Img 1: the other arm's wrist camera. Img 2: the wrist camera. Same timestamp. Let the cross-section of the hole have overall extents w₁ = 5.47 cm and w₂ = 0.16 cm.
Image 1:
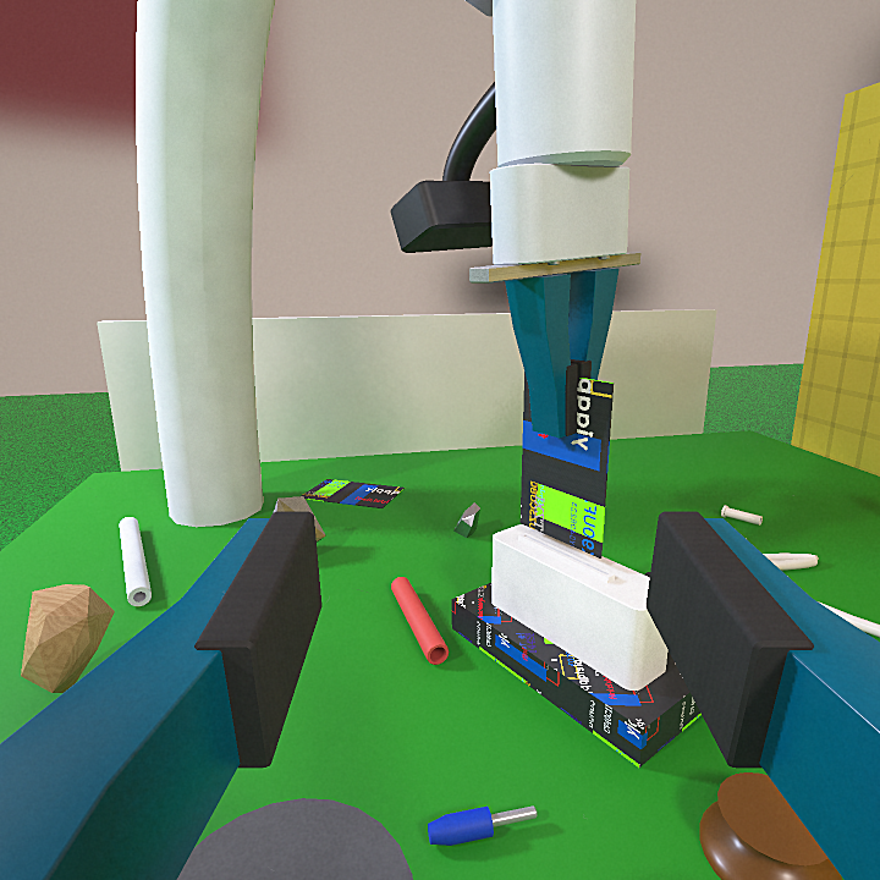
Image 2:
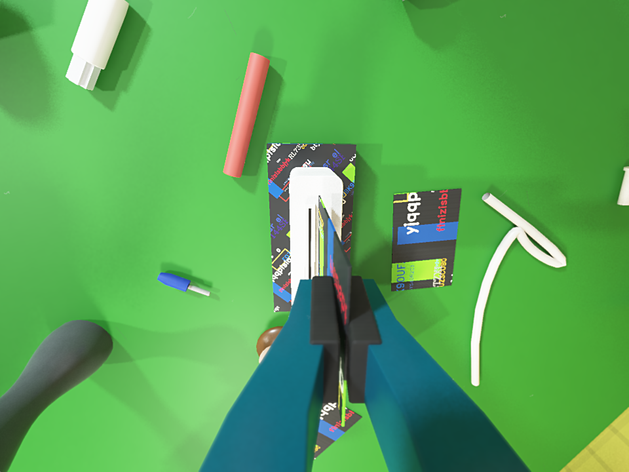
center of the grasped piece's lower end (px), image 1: [558, 539]
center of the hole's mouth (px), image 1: [563, 553]
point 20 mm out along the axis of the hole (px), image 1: [565, 516]
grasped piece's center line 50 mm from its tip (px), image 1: [562, 447]
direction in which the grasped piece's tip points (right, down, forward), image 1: [0.01, 0.97, 0.26]
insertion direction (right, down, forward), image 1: [0.01, 0.97, 0.26]
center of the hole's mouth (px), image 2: [310, 254]
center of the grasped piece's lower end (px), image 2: [319, 243]
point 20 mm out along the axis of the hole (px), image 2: [312, 270]
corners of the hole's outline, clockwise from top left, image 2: [308, 209], [311, 209], [311, 295], [308, 295]
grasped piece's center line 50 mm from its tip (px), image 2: [330, 289]
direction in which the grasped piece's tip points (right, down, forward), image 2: [-0.08, -0.34, 0.94]
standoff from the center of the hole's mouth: 3 mm
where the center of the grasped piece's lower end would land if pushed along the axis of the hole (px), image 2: [318, 241]
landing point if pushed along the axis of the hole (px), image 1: [557, 545]
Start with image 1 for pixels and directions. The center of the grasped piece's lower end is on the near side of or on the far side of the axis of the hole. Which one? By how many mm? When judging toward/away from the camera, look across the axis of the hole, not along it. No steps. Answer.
far side, 9 mm
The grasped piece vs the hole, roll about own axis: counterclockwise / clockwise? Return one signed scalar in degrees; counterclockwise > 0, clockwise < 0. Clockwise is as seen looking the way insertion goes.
0.7
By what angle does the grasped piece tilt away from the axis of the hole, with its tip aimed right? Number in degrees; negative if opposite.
0.0
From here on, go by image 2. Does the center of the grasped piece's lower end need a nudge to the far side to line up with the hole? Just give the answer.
yes
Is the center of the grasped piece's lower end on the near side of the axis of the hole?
yes
